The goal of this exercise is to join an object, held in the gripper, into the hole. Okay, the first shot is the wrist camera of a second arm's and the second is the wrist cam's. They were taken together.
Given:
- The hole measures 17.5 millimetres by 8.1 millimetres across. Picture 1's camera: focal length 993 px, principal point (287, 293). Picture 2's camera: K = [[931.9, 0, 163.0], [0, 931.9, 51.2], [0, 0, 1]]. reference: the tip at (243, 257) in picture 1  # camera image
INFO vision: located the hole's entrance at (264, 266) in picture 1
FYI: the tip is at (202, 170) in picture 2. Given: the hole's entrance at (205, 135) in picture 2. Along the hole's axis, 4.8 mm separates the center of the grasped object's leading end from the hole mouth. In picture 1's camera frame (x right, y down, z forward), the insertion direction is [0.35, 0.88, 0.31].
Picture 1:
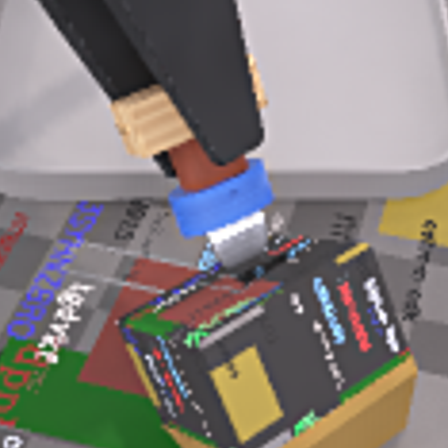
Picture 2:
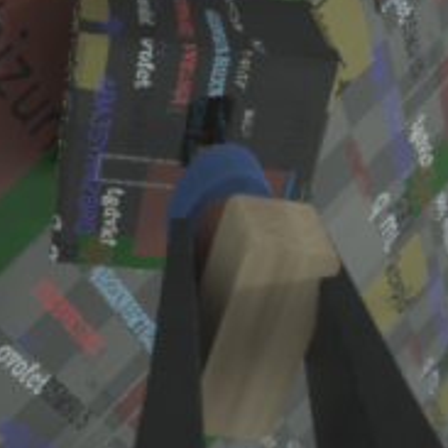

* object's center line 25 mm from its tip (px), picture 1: (211, 166)
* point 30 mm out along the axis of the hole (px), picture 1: (221, 158)
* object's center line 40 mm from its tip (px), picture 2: (249, 315)
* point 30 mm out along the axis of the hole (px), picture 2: (225, 233)
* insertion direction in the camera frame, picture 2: [-0.07, -0.44, 0.89]
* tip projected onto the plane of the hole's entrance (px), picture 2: (199, 156)
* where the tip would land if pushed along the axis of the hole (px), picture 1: (249, 274)

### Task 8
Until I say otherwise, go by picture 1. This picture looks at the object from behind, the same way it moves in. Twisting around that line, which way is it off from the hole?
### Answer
Clockwise.

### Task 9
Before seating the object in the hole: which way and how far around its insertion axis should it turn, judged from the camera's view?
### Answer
counterclockwise 6°

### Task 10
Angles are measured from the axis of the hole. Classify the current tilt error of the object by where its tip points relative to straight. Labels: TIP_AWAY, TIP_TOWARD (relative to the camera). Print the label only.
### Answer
TIP_AWAY

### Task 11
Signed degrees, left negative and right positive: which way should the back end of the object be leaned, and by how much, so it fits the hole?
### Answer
-3°

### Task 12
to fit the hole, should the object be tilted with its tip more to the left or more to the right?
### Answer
right

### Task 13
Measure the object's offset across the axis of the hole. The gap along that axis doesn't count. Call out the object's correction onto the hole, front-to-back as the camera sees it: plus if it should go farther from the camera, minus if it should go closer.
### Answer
+2 mm
